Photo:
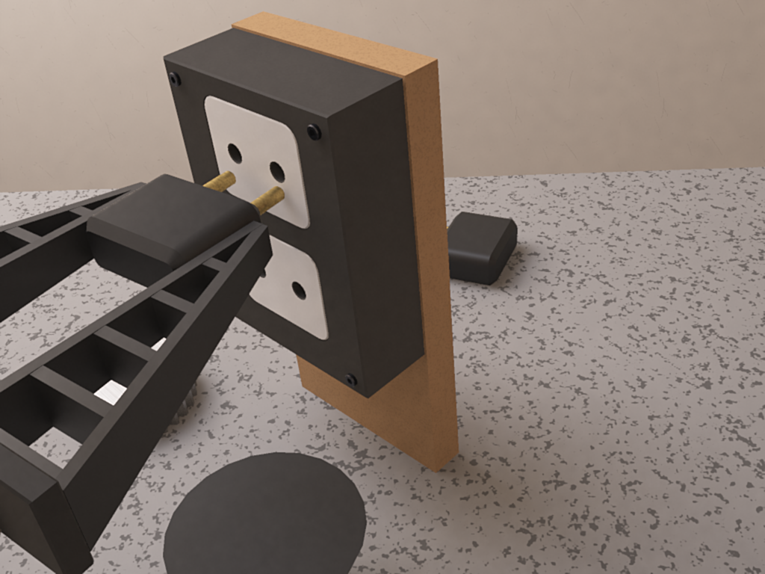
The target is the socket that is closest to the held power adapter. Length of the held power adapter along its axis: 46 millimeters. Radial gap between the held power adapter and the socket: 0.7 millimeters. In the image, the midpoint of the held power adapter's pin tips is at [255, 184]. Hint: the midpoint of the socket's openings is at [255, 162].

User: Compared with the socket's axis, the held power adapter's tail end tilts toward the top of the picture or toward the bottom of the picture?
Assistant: Down
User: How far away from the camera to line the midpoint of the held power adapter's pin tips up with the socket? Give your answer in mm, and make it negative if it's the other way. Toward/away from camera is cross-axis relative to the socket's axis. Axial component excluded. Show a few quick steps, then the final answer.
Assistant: Leading end at [255, 184], socket at [255, 162]
Gap along the axis ≈ 1.7 mm
Pushed straight in, it lands at [259, 181]
Its miss has a component of 5.5 px further from the camera
Scale that way ≈ 1.75 px/mm
Offset = 5.5 / 1.75 = 3.1 mm
=> -3.1
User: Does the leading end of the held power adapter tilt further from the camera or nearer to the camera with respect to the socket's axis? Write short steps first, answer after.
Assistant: If it were straight, the held power adapter would be seen about 61° from end-on
It's seen about 54° from end-on
Its tail end leans 61 - 54 = 7° nearer to the camera, so its leading end points further from the camera
=> Further
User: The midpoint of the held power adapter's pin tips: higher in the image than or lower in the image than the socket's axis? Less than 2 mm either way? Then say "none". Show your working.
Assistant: Leading end at [255, 184], socket at [255, 162]
Gap along the axis ≈ 1.7 mm
Pushed straight in, it lands at [259, 181]
Its miss has a component of 18.9 px toward the bottom of the picture
Scale that way ≈ 3.57 px/mm
Offset = 18.9 / 3.57 = 5.3 mm
=> Lower
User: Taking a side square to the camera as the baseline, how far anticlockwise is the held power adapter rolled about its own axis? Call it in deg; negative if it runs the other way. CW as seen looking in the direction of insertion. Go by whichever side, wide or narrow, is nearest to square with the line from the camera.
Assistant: -36
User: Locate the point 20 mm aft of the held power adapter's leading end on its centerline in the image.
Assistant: [205, 217]
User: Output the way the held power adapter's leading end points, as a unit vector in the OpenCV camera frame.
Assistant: [0.59, -0.52, 0.62]
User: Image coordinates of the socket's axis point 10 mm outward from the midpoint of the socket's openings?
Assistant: [227, 177]
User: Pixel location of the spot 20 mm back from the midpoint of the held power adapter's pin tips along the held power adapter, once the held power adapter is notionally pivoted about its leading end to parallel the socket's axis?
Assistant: [199, 214]
